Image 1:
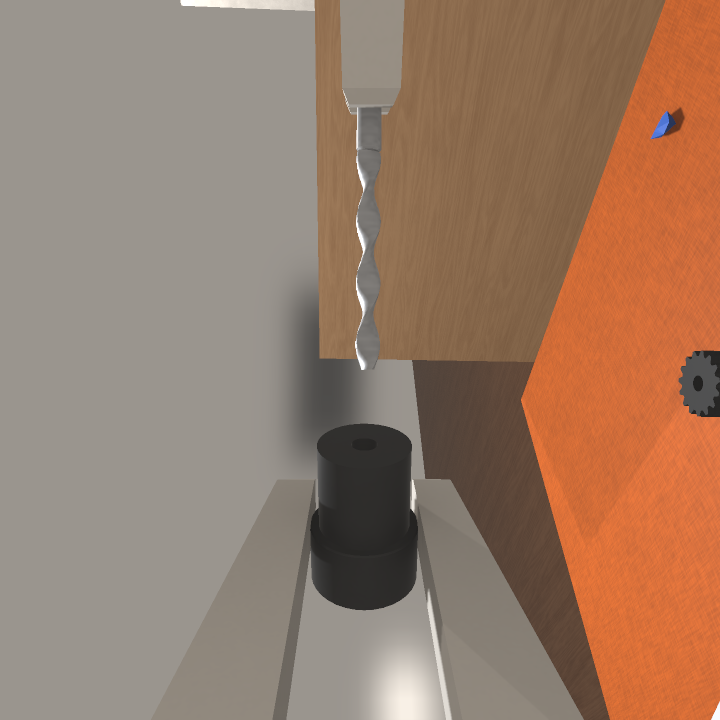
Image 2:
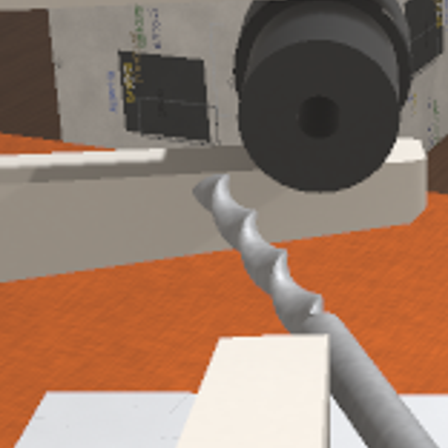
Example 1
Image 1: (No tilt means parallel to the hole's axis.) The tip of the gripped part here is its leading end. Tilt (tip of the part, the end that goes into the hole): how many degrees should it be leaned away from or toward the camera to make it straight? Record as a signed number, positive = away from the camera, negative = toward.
19°

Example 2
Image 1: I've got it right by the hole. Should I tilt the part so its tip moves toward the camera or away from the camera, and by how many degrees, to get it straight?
Tip away from the camera, 19°

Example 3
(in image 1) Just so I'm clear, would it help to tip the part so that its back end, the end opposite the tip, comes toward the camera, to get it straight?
Yes

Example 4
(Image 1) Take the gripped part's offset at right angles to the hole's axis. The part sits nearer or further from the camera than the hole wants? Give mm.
Nearer, 8 mm.

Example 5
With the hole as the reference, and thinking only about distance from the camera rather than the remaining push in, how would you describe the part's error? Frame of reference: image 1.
Closer to the camera than the target
